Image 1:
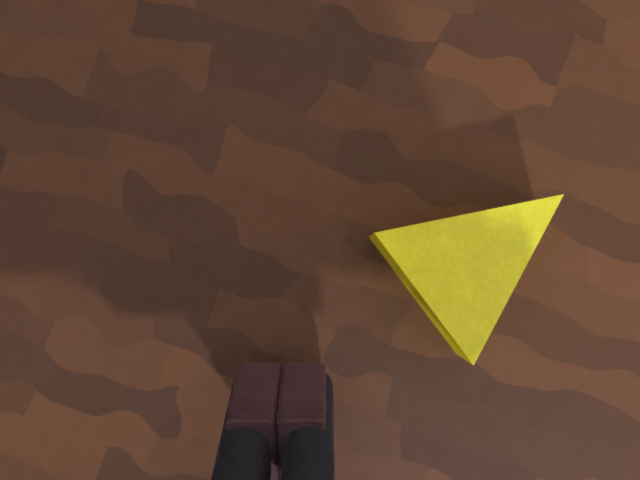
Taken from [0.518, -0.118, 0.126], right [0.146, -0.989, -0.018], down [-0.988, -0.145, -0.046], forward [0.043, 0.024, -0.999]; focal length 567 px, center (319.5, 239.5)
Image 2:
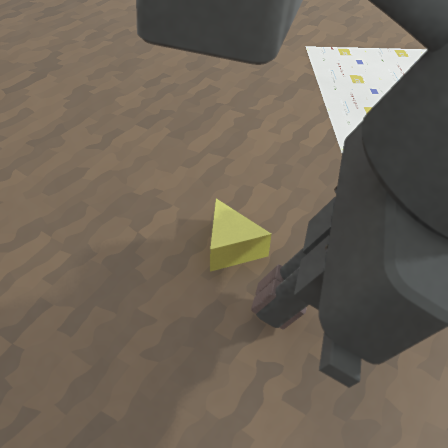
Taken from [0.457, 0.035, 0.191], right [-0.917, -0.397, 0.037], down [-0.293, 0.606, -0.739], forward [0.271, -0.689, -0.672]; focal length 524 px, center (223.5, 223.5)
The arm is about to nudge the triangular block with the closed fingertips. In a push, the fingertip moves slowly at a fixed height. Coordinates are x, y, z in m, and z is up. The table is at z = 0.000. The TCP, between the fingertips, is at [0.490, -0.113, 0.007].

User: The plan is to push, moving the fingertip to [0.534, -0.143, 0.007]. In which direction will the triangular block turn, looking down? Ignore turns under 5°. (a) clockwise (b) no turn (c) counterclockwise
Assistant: a

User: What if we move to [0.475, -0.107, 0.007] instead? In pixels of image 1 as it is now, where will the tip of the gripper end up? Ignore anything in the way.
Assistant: [244, 465]
